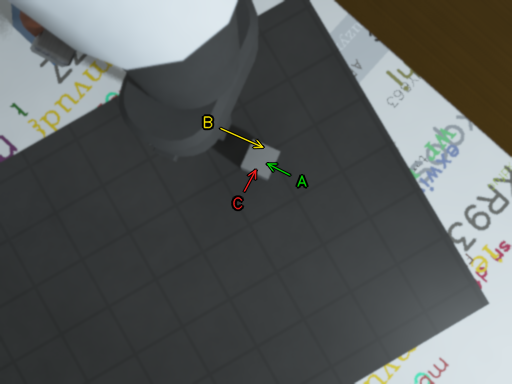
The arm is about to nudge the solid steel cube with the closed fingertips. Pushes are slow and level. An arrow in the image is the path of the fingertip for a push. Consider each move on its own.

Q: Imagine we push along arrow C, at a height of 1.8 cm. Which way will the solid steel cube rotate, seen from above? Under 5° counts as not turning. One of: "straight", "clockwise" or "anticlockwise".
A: straight

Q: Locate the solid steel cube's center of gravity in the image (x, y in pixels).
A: (260, 160)

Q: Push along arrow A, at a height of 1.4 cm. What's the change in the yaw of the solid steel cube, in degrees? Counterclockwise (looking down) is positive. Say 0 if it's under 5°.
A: 0
